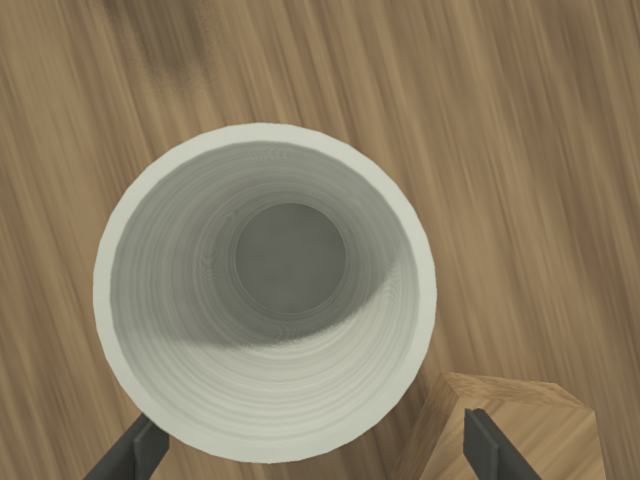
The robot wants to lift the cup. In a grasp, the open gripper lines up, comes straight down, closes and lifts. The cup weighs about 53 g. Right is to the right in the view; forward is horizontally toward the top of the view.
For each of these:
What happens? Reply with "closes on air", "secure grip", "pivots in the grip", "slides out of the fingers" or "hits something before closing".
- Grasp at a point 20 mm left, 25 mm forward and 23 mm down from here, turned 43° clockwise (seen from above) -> secure grip
